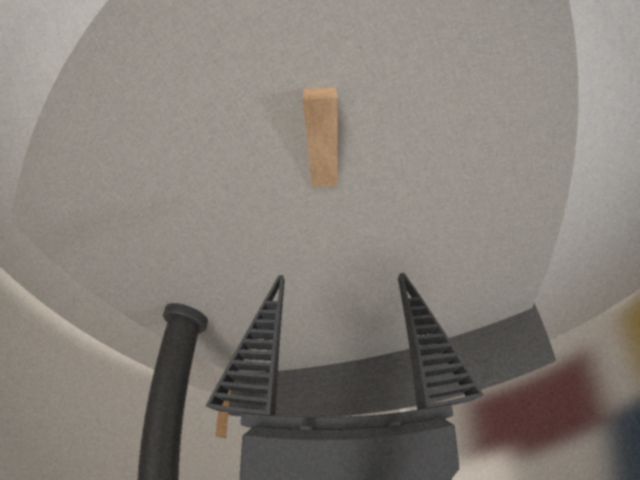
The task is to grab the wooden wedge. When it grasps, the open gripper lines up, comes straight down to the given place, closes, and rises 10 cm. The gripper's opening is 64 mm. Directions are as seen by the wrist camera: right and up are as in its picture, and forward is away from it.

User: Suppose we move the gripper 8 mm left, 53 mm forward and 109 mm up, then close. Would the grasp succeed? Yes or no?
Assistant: Yes
